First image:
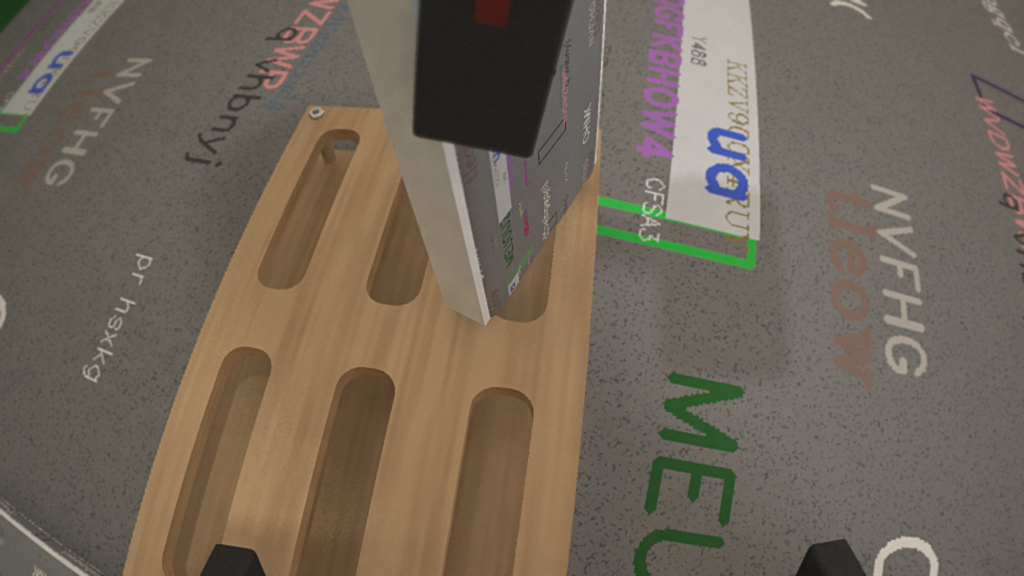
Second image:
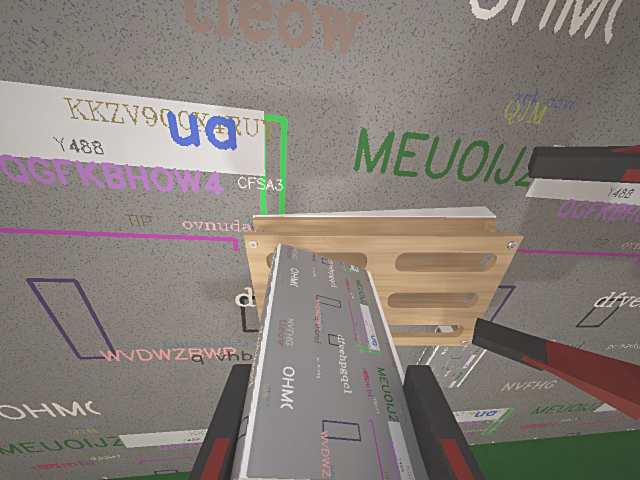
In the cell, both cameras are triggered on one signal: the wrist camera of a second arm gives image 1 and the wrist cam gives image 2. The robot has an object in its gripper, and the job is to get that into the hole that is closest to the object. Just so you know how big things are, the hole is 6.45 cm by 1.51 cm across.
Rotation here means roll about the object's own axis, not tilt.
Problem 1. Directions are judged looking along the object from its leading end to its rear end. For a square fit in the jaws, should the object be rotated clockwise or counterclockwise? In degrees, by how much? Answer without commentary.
clockwise, 23 degrees

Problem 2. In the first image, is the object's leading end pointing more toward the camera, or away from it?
away

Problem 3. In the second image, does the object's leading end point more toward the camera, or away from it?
away

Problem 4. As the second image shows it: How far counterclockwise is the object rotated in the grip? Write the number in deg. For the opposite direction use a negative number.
-23
